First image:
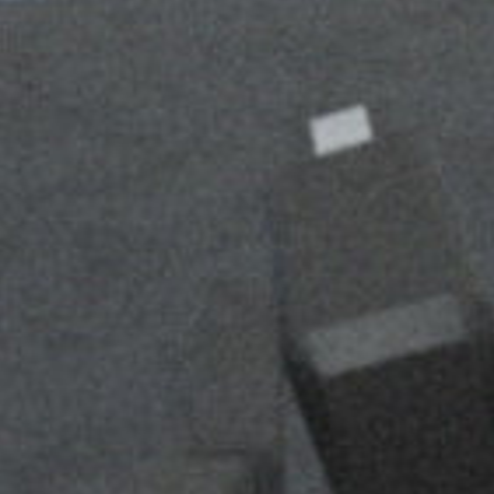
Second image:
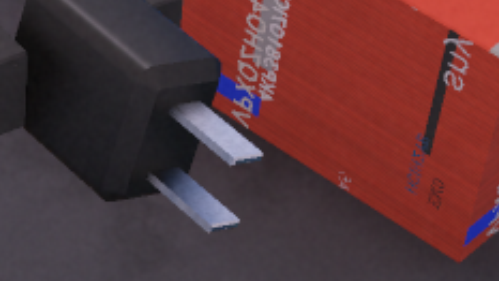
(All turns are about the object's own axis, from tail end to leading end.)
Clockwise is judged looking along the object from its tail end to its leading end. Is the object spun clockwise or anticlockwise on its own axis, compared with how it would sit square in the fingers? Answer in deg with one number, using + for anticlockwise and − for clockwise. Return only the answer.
17
